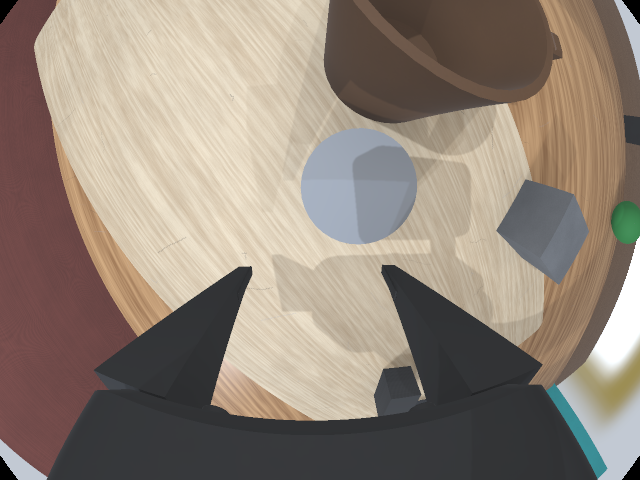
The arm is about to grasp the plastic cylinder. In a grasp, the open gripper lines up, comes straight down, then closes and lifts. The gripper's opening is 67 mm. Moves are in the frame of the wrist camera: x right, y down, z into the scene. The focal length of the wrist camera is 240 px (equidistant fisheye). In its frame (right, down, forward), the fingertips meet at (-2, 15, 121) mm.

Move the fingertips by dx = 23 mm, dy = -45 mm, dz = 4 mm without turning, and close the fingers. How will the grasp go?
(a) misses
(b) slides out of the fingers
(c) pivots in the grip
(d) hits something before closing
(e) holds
e

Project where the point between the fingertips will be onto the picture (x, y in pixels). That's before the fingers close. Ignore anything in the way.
(360, 184)

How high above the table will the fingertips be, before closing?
15 mm
